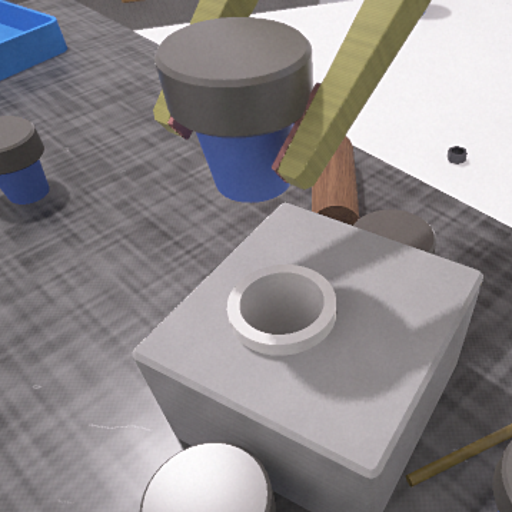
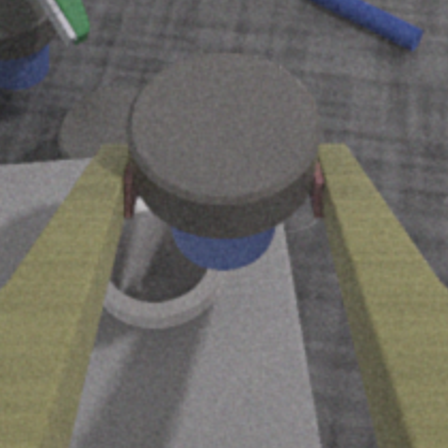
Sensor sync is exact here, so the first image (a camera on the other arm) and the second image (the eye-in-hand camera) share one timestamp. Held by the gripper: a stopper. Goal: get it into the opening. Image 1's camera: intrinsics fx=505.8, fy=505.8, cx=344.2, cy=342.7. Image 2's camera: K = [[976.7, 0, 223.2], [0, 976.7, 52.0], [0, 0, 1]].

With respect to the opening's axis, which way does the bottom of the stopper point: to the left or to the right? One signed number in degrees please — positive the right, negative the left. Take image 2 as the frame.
0
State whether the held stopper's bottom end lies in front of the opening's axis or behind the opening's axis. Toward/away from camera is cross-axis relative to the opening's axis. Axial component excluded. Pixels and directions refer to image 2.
in front
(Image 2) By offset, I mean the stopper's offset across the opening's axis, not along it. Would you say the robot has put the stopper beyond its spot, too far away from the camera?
No
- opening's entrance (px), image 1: (281, 301)
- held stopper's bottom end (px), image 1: (254, 179)
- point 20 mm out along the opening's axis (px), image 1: (274, 247)
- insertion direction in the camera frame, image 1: [-0.01, 0.62, 0.79]
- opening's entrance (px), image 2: (157, 253)
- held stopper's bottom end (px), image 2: (223, 225)
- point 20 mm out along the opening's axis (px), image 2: (152, 202)
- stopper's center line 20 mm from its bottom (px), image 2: (223, 163)
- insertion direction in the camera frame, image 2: [0.00, 0.68, 0.73]
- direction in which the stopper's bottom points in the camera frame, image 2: [0.00, 0.68, 0.73]
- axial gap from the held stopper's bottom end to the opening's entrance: 28.2 mm
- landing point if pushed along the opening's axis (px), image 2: (223, 298)
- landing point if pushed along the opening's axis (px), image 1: (266, 260)
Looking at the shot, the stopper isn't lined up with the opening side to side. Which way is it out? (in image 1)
Left
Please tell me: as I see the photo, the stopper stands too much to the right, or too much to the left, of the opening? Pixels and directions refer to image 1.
Too much to the left
